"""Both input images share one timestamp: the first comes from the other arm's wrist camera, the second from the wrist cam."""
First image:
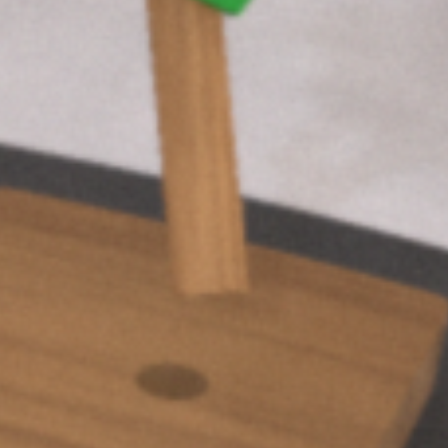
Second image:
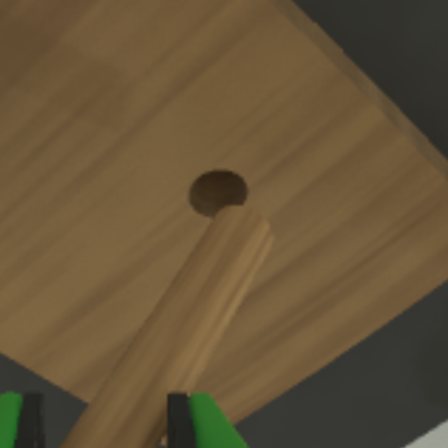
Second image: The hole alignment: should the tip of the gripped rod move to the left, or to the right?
Left
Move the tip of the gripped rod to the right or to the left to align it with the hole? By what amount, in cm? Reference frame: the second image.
Left, 0.3 cm
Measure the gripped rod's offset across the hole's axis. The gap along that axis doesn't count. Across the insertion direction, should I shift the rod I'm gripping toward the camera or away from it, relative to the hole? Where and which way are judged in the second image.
I should shift it away from the camera.
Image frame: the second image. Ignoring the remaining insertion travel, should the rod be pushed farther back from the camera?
Yes.
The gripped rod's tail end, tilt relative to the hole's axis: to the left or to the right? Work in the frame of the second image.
Left
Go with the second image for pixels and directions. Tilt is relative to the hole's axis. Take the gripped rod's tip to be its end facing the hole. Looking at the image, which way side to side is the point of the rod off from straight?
Right
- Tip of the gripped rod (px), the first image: (210, 294)
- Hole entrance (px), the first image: (172, 381)
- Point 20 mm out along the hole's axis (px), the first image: (187, 240)
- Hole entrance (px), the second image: (218, 194)
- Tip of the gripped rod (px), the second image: (242, 232)
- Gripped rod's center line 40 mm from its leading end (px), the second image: (122, 427)
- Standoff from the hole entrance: 1.3 cm
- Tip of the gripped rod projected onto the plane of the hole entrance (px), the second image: (231, 178)
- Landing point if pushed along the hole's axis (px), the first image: (199, 386)
